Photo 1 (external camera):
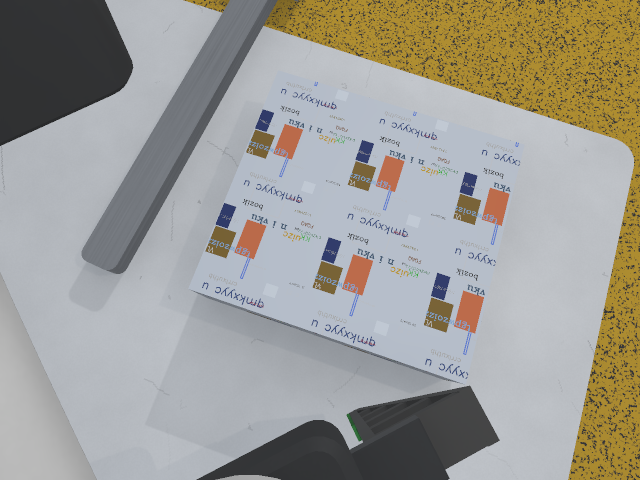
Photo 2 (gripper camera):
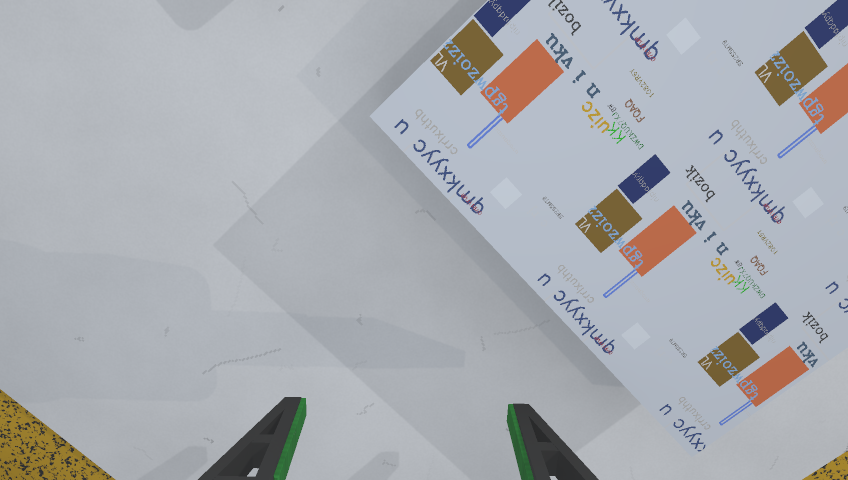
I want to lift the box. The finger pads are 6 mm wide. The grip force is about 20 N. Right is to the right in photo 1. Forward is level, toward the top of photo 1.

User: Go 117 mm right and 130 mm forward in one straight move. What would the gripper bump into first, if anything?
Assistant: The box
